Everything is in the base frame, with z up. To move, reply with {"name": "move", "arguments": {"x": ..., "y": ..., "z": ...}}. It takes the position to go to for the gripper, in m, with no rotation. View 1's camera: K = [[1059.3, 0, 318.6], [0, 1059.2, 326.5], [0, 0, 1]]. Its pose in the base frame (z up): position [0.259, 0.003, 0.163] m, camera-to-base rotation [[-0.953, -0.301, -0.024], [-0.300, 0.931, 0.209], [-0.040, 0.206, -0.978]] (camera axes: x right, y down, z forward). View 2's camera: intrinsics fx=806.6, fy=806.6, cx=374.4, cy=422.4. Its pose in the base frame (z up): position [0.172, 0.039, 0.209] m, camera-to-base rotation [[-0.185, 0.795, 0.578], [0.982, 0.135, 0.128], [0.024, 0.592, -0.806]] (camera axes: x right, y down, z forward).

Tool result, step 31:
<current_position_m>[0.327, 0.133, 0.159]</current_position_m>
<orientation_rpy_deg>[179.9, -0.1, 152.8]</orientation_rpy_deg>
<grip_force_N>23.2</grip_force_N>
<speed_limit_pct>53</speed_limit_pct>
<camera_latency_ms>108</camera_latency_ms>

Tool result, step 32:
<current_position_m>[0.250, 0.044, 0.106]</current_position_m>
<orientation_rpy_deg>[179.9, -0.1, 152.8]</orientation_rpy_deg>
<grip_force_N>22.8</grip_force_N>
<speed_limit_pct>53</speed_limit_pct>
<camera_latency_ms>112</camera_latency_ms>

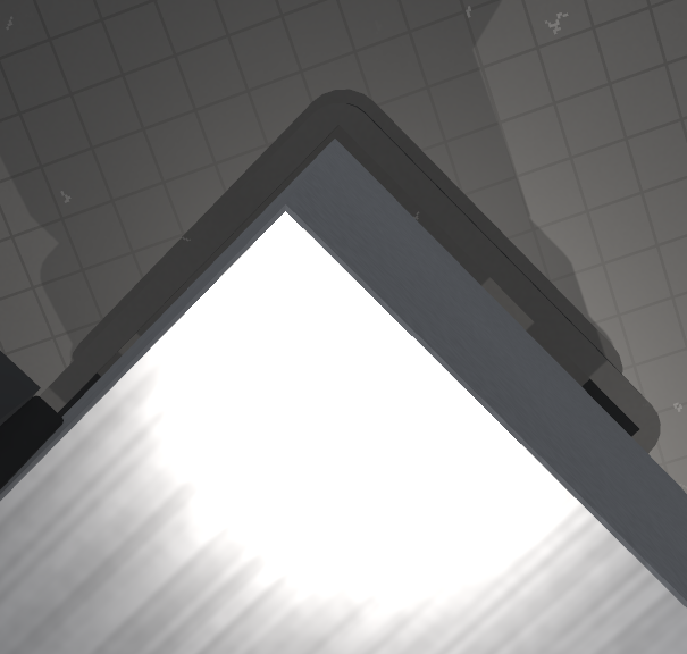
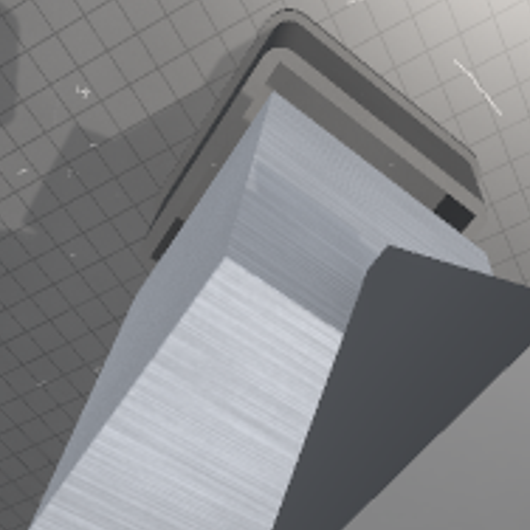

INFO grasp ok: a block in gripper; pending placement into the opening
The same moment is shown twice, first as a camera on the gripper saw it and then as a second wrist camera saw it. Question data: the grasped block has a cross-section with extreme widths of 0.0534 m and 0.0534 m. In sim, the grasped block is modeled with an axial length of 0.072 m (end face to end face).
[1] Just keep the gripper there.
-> {"name": "move", "arguments": {"x": 0.250, "y": 0.044, "z": 0.106}}
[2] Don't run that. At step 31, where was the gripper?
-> [0.327, 0.133, 0.159]
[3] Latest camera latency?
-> 112 ms
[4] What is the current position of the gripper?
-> [0.250, 0.044, 0.106]
